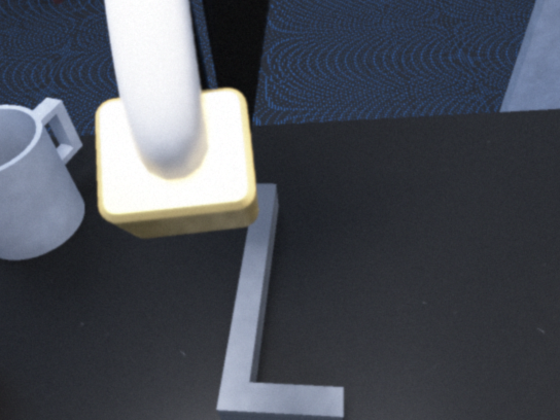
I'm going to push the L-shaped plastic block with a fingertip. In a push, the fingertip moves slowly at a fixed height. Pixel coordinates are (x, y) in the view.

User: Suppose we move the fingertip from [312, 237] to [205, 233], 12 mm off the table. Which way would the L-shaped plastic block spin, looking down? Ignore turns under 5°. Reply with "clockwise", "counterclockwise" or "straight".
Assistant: counterclockwise
